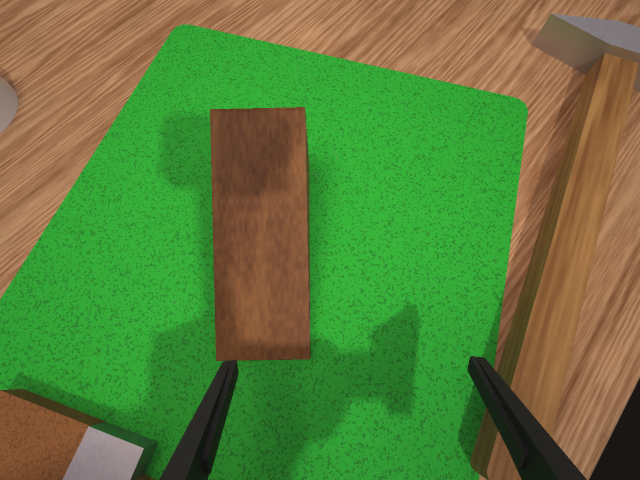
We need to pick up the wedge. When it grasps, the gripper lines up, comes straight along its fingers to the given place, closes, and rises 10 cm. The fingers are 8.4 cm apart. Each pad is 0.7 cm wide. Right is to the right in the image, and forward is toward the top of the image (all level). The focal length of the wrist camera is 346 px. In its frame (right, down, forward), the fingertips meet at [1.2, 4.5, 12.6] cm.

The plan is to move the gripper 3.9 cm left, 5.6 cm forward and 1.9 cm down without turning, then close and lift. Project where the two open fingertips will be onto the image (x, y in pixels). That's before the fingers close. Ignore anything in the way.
[176, 240] and [353, 237]

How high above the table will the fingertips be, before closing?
2.1 cm

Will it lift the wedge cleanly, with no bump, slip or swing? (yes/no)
yes
